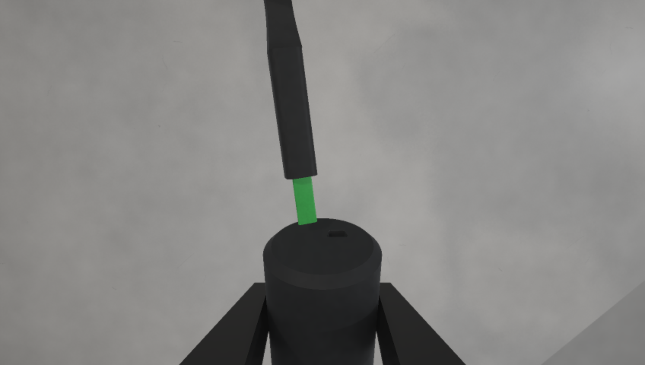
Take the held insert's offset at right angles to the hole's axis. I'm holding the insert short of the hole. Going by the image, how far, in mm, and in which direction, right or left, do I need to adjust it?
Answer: 8.4 mm, right

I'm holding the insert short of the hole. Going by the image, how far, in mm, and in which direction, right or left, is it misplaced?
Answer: 8.4 mm, left

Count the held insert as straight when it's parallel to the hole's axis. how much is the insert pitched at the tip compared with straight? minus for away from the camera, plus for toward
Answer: +13°

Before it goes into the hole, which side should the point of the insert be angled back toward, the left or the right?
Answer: It should be angled back toward the left.
